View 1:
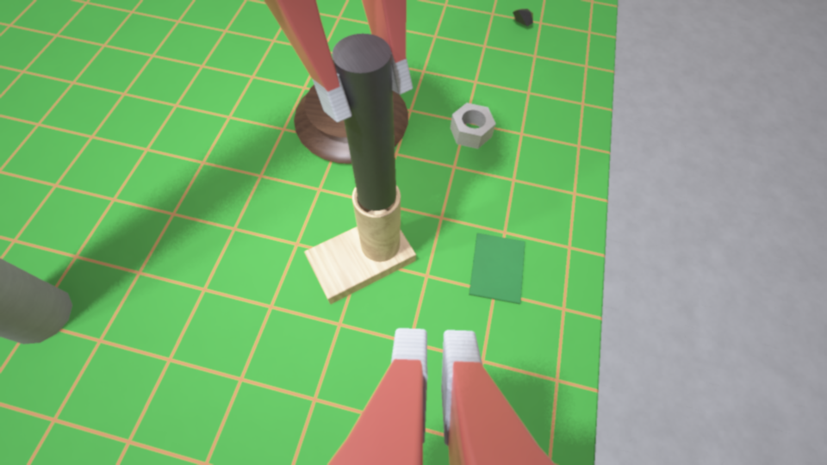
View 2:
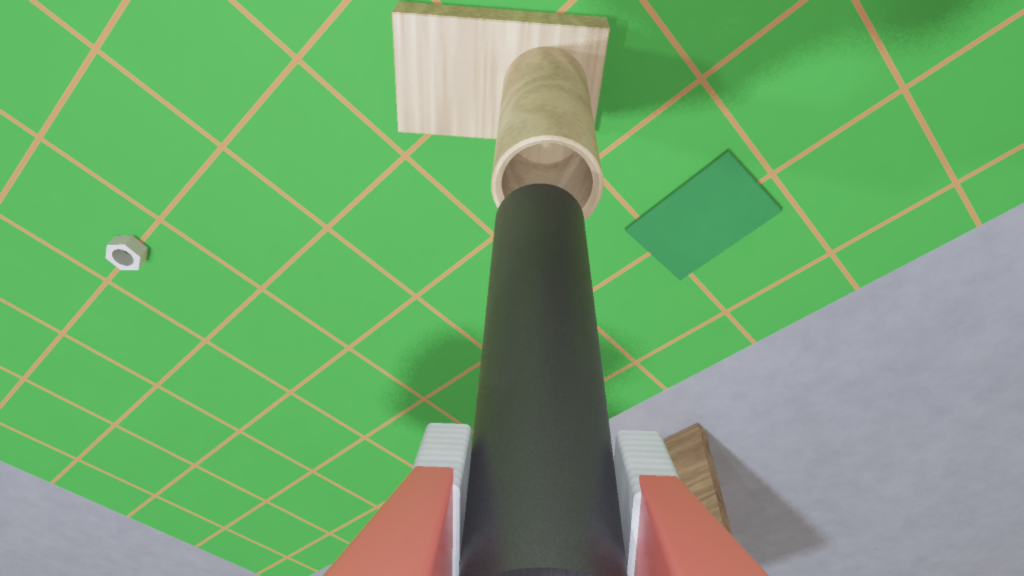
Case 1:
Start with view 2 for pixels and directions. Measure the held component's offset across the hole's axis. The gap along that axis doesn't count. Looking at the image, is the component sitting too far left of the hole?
Yes

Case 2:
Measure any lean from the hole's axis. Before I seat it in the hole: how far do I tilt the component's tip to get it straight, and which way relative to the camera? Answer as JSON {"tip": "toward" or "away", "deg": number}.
{"tip": "toward", "deg": 2.3}

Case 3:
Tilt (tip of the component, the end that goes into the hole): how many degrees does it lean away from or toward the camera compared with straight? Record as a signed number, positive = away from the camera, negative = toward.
2.3°

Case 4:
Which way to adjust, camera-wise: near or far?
Near.

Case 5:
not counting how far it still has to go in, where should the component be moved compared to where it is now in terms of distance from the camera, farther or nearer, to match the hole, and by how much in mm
nearer, 5.3 mm
